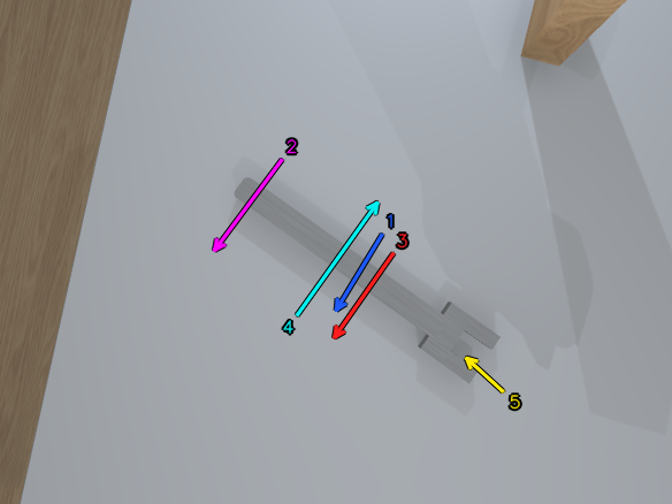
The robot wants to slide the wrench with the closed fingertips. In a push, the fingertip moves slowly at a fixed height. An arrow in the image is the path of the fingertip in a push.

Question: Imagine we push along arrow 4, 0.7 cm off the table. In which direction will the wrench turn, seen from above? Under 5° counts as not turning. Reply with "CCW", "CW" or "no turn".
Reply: CW
